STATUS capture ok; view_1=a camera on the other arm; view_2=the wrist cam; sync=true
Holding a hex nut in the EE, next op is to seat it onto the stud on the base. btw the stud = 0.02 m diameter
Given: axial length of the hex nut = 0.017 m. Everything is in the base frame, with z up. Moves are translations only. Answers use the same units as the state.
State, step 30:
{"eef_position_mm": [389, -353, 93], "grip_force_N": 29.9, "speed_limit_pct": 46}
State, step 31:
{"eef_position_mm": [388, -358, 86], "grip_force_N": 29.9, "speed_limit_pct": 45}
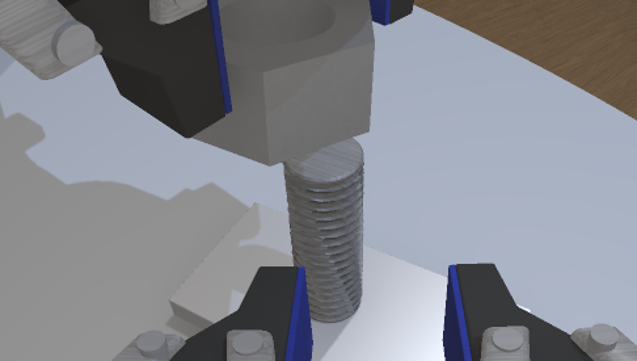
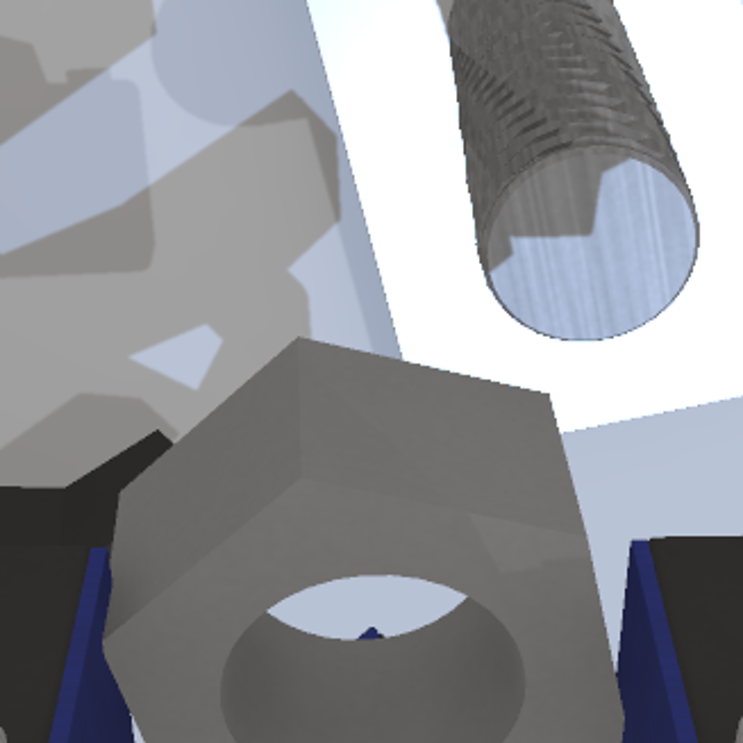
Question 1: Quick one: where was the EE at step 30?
[389, -353, 93]
